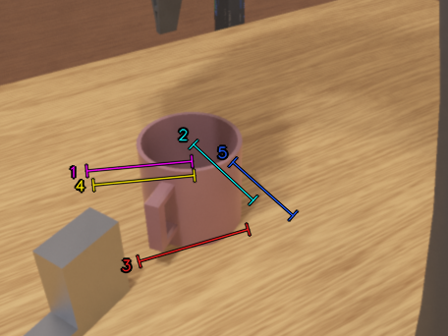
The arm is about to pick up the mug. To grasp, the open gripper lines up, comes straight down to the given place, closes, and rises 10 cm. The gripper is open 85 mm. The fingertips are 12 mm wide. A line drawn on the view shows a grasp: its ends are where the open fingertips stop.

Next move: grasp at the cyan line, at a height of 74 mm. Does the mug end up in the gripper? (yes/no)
yes
